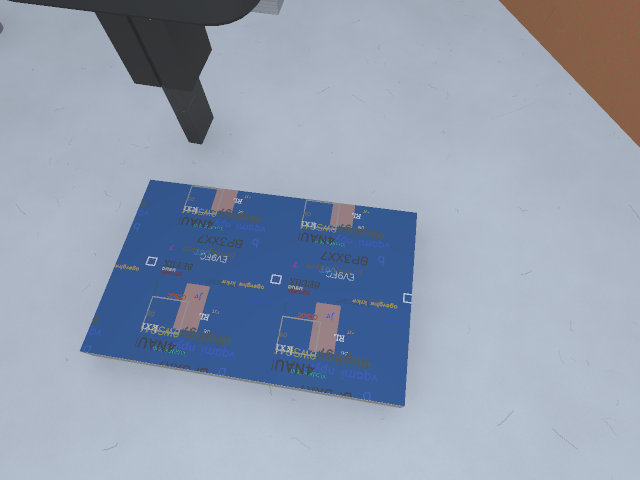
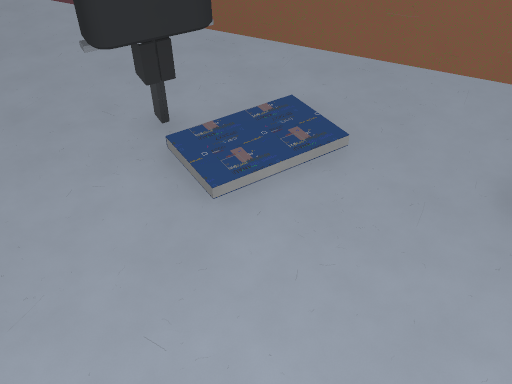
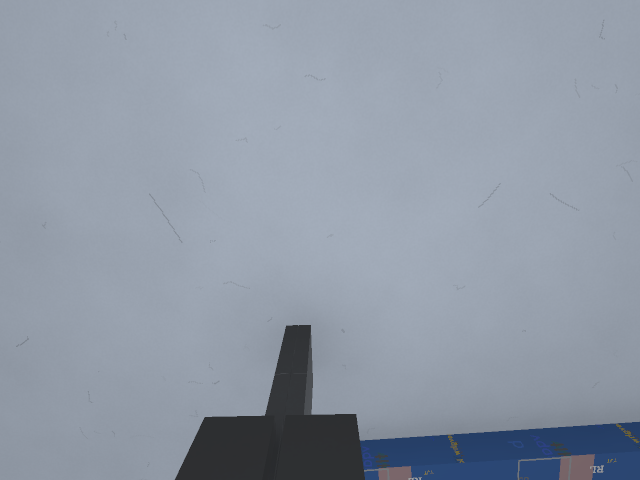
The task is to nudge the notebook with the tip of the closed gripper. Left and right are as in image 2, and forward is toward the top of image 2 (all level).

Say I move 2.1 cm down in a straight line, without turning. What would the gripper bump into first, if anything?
The table
